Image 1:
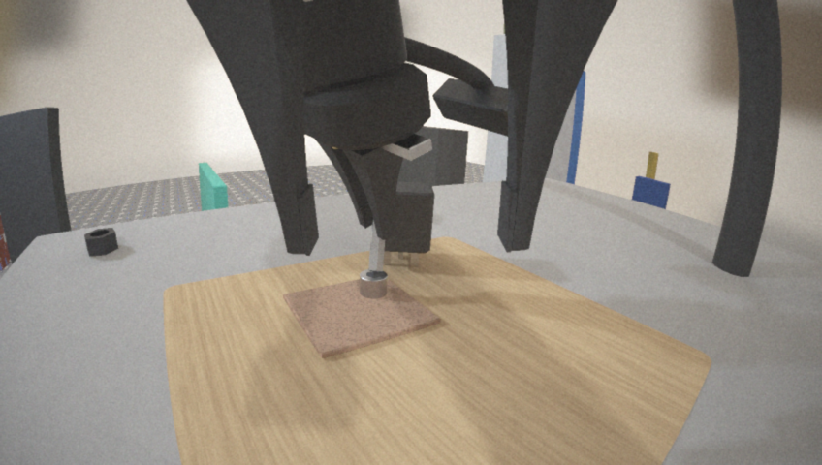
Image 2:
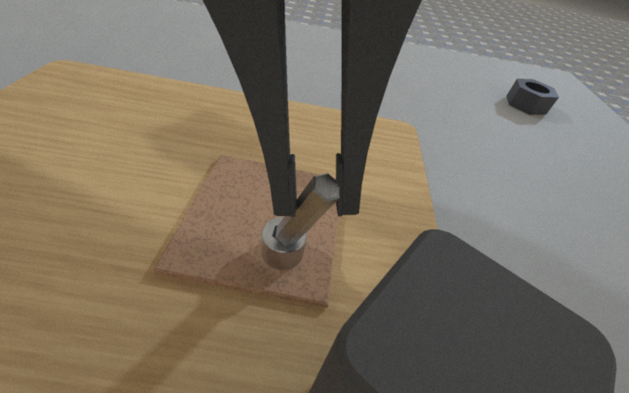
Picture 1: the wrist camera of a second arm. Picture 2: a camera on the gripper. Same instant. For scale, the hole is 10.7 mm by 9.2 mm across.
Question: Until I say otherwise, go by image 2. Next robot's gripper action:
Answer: Swing the held part's tail end 14° left and 14° away from the camera, pivoting on its tip. Twist it 8° clockwise, as seen from its tail end. Shift the held part 0.7 mm left and 1.9 mm away from the camera. Then push it straight in.
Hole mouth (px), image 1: (373, 274)
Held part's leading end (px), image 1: (375, 271)
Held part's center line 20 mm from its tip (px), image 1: (377, 240)
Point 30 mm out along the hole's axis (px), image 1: (374, 230)
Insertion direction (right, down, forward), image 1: [-0.06, 0.95, 0.31]
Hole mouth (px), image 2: (284, 233)
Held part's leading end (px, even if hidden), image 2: (286, 234)
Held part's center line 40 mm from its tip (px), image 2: (327, 186)
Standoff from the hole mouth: 1.6 mm
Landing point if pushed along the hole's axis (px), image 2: (286, 237)
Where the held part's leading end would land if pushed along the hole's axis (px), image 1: (375, 273)
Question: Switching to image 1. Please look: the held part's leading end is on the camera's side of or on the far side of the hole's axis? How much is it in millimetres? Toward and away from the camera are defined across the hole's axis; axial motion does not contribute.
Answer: Far side, 1.7 mm
